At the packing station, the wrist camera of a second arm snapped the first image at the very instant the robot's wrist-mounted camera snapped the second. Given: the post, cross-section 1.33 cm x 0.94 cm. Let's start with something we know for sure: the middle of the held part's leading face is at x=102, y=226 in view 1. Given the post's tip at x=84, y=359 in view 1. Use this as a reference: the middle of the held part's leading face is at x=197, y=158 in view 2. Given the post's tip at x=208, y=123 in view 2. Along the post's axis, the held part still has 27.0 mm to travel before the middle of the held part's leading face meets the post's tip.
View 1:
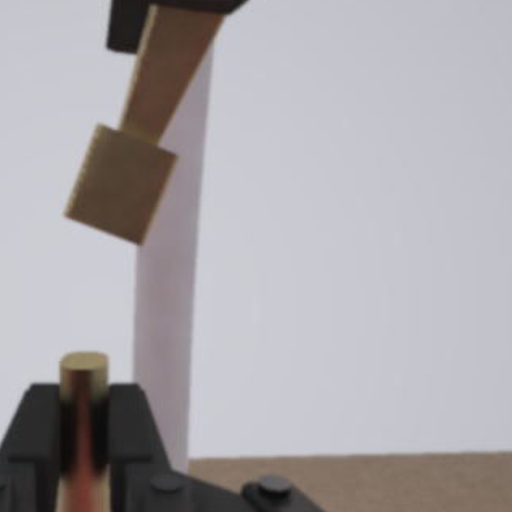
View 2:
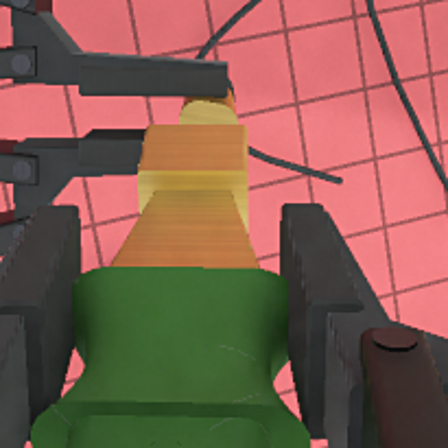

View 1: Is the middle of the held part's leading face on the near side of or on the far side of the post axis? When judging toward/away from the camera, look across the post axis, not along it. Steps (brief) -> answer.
Leading end at x=102, y=226, post at x=84, y=359
Gap along the axis ≈ 27.0 mm
Pushed straight on, it lands at x=101, y=362
Its miss has a component of 2.6 px to the near side
Scale that way ≈ 1.4 px/mm
Offset = 2.6 / 1.4 = 1.9 mm
So: near side

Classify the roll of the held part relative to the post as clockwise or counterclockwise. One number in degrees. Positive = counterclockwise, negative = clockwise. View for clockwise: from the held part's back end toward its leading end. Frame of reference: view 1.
10

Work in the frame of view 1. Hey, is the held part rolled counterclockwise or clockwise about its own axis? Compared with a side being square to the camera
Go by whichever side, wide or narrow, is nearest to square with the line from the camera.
counterclockwise

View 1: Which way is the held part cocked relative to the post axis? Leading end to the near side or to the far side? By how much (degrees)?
far side, 2°

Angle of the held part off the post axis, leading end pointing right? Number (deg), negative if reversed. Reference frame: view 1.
-21

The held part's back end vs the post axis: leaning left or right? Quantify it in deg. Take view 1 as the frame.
right, 21°
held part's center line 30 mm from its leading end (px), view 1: x=162, y=71
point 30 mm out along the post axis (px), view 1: x=84, y=209
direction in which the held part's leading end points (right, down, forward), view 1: [-0.36, 0.91, 0.21]
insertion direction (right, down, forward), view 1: [0.00, 0.98, 0.20]
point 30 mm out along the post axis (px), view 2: x=207, y=143
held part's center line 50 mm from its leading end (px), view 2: x=182, y=335
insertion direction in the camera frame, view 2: [0.02, -0.12, 0.99]
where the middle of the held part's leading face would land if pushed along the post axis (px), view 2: x=199, y=138

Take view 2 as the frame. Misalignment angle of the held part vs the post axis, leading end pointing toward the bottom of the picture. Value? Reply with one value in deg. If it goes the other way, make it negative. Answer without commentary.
-21
